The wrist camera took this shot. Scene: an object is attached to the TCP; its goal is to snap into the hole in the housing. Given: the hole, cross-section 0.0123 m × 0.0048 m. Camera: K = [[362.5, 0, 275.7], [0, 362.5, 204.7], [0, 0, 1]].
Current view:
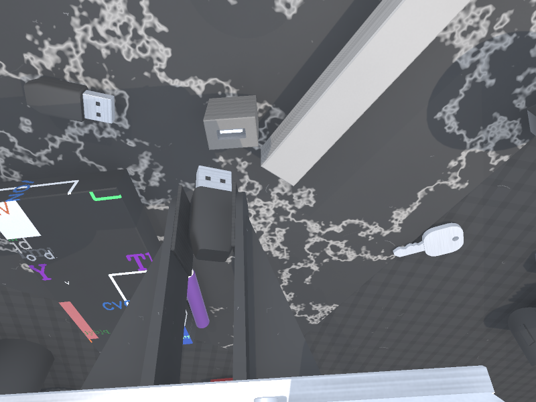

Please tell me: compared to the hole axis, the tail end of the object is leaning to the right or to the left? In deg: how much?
Right, 7 degrees

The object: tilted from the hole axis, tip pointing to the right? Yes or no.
No

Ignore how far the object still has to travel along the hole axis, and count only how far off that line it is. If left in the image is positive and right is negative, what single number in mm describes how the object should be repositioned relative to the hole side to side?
-4.4 mm

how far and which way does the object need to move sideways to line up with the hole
4.4 mm right

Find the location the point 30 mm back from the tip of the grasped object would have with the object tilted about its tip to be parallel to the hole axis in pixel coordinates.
(203,227)

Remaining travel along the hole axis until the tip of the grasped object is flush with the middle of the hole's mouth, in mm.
28.4 mm

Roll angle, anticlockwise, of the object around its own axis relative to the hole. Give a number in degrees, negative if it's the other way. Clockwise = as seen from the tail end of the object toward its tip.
-24

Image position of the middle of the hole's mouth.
(231,134)

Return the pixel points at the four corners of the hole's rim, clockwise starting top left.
(216,130), (245,128), (246,138), (218,140)

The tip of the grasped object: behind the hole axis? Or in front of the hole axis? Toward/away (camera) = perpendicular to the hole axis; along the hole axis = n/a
Behind

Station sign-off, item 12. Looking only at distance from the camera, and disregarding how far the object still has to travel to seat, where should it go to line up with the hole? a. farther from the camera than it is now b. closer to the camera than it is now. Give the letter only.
b

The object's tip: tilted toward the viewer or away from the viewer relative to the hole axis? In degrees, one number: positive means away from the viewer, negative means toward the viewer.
-12

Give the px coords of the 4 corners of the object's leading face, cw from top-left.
(198,164), (231,171), (228,178), (196,173)

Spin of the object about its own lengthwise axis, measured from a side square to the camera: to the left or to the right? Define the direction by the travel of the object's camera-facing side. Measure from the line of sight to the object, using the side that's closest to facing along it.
Right

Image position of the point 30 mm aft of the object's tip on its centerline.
(213,241)

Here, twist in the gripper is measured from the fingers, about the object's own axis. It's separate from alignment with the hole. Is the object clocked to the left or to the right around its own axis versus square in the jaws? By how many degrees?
Right, 25 degrees

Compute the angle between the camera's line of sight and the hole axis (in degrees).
28 degrees

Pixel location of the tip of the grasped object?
(214,172)

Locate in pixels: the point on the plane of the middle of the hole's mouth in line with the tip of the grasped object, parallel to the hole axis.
(220,134)
